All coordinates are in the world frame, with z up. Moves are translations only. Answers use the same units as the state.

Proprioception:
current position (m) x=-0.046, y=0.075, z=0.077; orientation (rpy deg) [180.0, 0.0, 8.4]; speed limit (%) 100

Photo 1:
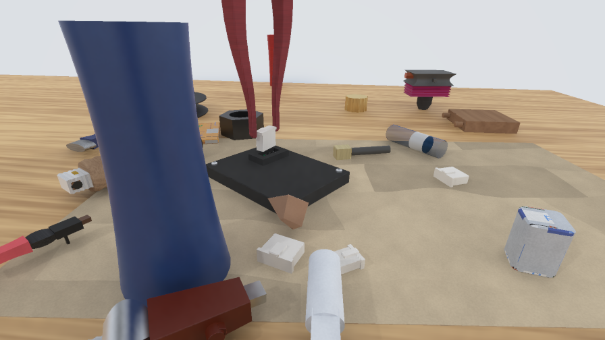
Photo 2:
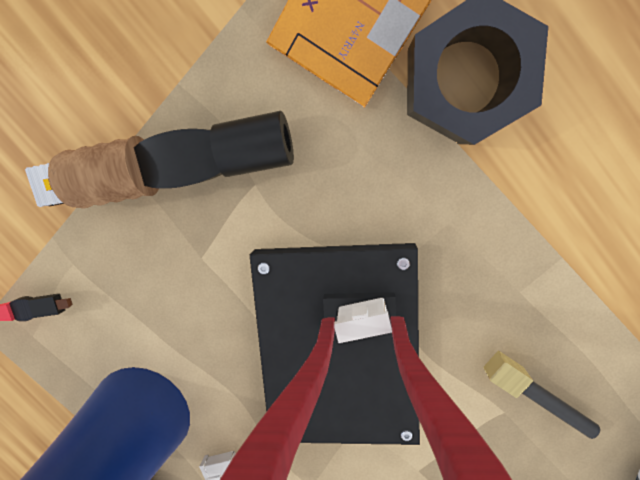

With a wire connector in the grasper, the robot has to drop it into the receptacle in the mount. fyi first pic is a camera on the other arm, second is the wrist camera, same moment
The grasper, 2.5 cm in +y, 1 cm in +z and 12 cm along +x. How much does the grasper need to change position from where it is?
x=0.120, y=0.025, z=0.010
